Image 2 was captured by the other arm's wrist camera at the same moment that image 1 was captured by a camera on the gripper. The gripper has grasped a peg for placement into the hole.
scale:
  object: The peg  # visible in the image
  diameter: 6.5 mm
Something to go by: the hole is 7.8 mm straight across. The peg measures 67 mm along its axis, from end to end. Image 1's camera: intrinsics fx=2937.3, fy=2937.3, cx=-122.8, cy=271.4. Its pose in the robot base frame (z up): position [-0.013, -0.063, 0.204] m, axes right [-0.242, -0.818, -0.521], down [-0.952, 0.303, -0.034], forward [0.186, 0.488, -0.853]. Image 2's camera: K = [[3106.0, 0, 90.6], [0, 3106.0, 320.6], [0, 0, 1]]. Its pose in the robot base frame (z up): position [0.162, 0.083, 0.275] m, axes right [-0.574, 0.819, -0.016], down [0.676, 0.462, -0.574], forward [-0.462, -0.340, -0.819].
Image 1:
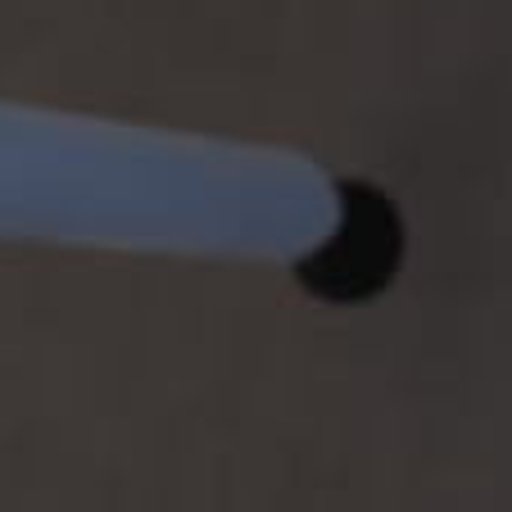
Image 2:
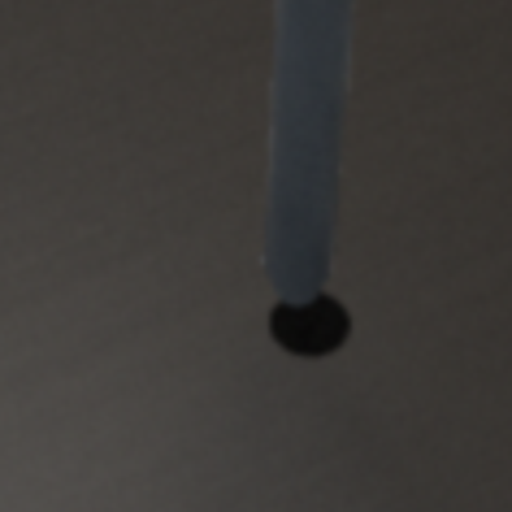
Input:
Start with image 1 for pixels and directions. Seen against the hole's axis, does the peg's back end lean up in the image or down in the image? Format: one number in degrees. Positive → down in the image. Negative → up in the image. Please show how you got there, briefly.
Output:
Tip at [307, 210]
30 mm back along its center line: [70, 180]
If it were straight, that would be at [70, 180]
The difference has a component of 0.0 px up in the image
At about 19.88 px/mm, that's 0.0 / 19.88 = 0.0 mm
Its back end leans asin(0.0 / 30) = 0° that way
Final answer: 0

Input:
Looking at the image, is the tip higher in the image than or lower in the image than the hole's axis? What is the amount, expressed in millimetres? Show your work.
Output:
Tip at [307, 210], hole at [344, 241]
Gap along the axis ≈ 6.8 mm
Pushed straight in, it lands at [351, 216]
Its miss has a component of 25.6 px up in the image
Scale that way ≈ 16.39 px/mm
Offset = 25.6 / 16.39 = 1.6 mm
Final answer: 1.6 mm higher
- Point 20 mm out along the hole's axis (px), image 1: [205, 226]
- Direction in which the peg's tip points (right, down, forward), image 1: [0.52, 0.03, 0.85]
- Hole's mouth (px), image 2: [309, 323]
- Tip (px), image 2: [297, 286]
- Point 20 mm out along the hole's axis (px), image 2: [319, 194]
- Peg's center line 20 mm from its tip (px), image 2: [306, 152]
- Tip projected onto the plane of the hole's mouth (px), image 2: [294, 329]

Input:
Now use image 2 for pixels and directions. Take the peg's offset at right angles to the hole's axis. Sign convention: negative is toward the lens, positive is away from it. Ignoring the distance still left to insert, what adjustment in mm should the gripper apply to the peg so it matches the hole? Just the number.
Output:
0.7

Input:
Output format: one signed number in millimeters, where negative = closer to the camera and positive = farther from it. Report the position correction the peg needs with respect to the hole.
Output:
0.7
